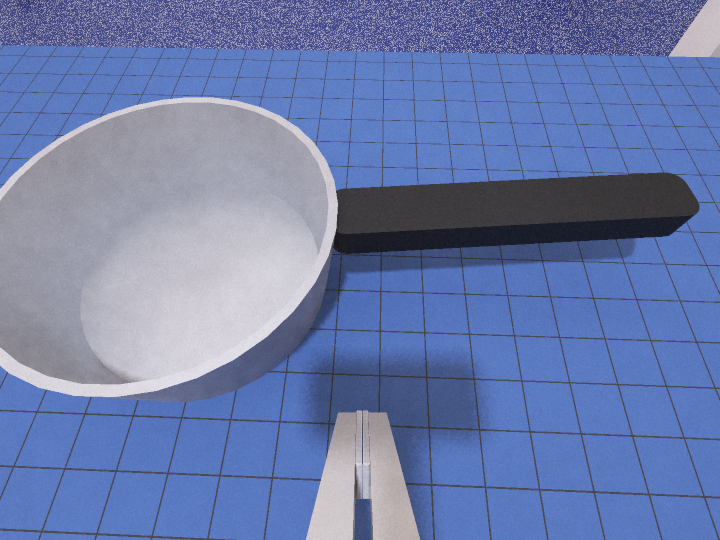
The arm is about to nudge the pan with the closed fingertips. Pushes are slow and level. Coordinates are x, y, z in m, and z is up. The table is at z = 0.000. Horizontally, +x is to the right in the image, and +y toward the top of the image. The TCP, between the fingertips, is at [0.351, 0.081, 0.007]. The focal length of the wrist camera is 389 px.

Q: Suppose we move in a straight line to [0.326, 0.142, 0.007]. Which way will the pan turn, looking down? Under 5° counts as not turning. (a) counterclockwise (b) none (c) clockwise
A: a

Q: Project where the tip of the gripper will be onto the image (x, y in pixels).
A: [305, 281]

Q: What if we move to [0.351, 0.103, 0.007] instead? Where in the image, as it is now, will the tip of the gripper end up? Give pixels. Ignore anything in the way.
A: [362, 366]

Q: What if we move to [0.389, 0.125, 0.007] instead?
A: [448, 314]
